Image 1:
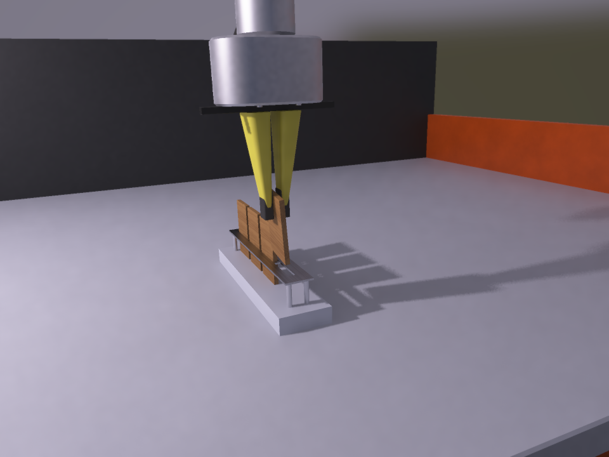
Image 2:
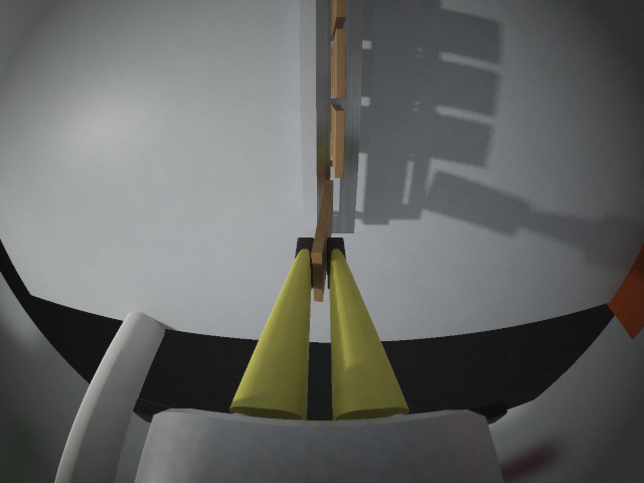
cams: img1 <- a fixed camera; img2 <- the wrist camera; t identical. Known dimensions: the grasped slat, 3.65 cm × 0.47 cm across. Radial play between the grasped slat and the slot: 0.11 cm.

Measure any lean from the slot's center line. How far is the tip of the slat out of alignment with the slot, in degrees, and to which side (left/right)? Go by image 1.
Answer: 2.8 degrees, right

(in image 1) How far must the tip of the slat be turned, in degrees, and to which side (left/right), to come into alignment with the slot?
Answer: 2.8 degrees, left

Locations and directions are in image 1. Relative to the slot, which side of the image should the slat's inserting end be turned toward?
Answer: Left

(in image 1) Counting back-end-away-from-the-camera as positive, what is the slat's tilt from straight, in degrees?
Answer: -10.4 degrees

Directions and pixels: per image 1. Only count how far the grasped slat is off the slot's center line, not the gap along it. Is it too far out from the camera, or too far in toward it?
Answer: Too far in toward the camera, 4 mm.

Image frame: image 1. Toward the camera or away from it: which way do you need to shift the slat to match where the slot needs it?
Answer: Away

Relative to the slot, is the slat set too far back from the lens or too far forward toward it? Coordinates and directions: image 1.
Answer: Too far forward toward the lens, 4 mm.

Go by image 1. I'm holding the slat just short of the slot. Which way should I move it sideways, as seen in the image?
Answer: Right.

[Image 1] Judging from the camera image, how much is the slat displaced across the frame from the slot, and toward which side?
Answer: 3 mm toward the left

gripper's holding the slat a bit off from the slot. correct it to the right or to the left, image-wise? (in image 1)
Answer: to the right
